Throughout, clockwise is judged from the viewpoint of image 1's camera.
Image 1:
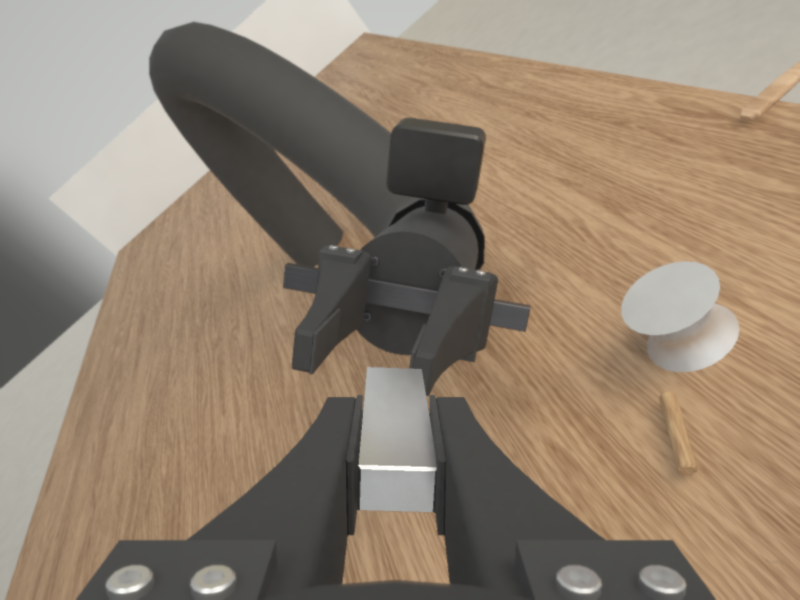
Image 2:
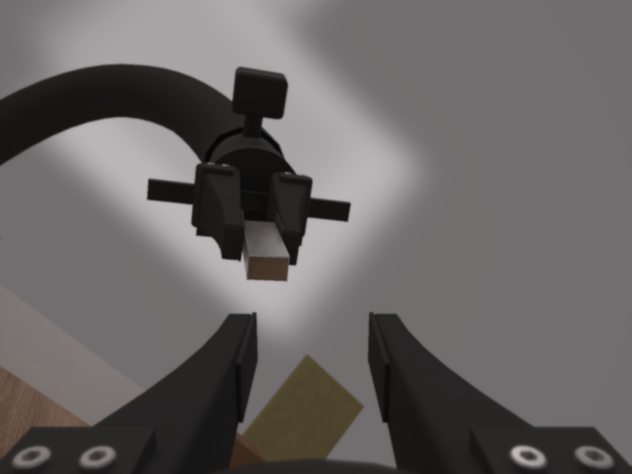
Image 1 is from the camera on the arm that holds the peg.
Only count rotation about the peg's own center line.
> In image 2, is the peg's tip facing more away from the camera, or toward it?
toward
